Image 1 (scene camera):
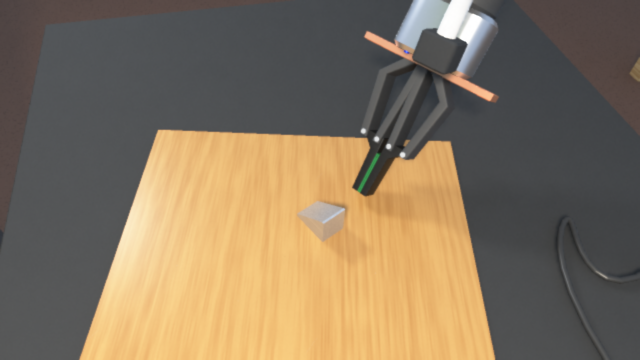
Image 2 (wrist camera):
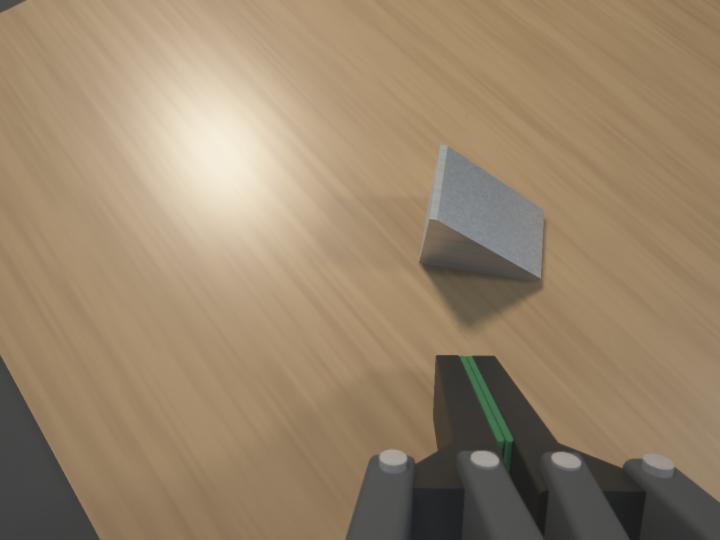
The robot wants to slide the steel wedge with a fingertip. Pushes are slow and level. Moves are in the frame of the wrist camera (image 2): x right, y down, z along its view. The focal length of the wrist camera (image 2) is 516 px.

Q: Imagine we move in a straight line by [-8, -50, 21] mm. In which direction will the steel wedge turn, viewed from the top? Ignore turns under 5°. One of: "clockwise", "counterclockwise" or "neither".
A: clockwise

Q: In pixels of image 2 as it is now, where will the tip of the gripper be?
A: [423, 211]

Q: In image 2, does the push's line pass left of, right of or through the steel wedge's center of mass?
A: Left of it

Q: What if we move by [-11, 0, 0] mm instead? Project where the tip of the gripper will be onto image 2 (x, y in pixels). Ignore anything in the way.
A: [422, 388]

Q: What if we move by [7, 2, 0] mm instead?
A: [491, 396]

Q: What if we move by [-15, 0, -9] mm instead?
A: [409, 396]

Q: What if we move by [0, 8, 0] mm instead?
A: [463, 416]
